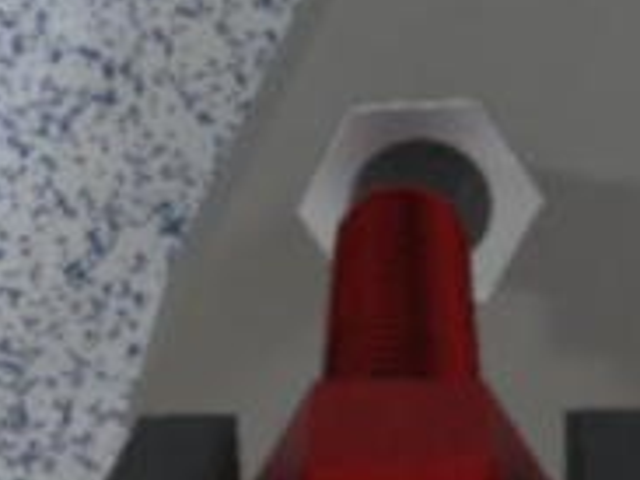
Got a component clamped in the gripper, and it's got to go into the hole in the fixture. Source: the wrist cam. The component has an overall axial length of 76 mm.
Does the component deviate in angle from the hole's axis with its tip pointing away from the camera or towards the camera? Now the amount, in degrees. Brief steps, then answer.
Tip at (401, 244)
50 mm back along its center line: (401, 450)
If it were straight, that would be at (401, 450)
The difference has a component of 0.0 px towards the camera
At about 9.62 px/mm, that's 0.0 / 9.62 = 0.0 mm
Its tail end leans asin(0.0 / 50) = 0° that way
=> 0 degrees
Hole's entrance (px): (420, 207)
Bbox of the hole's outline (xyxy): [347, 139, 492, 274]
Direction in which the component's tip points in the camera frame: [0.04, -0.40, 0.92]
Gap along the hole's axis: 10.4 mm
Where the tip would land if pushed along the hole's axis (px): (401, 211)
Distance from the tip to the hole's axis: 2.3 mm
